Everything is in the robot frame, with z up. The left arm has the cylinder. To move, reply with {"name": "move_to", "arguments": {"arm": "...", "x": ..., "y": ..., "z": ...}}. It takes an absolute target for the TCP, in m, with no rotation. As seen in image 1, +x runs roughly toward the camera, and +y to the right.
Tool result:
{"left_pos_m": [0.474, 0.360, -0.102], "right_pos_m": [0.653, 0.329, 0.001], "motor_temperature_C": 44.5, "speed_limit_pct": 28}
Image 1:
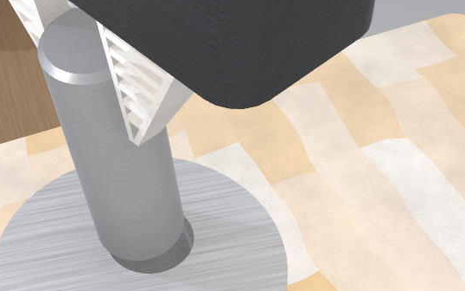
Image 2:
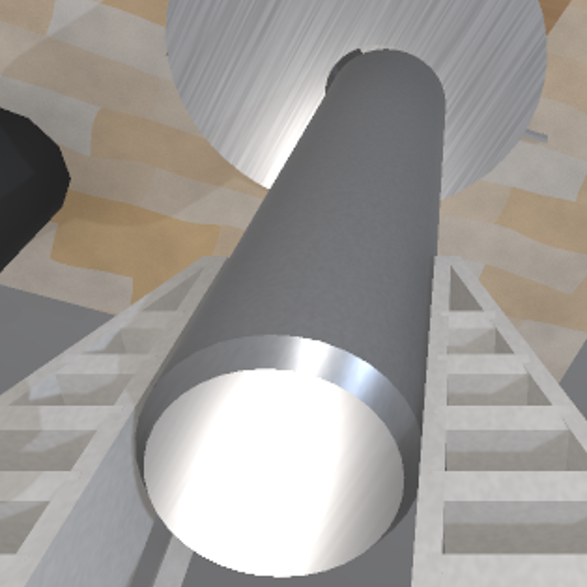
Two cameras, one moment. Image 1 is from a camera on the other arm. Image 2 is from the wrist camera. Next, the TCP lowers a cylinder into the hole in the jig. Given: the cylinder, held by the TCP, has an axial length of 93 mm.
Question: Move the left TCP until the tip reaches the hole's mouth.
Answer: {"name": "move_to", "arguments": {"arm": "left", "x": 0.475, "y": 0.363, "z": -0.107}}
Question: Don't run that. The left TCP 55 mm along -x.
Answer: {"name": "move_to", "arguments": {"arm": "left", "x": 0.419, "y": 0.360, "z": -0.102}}
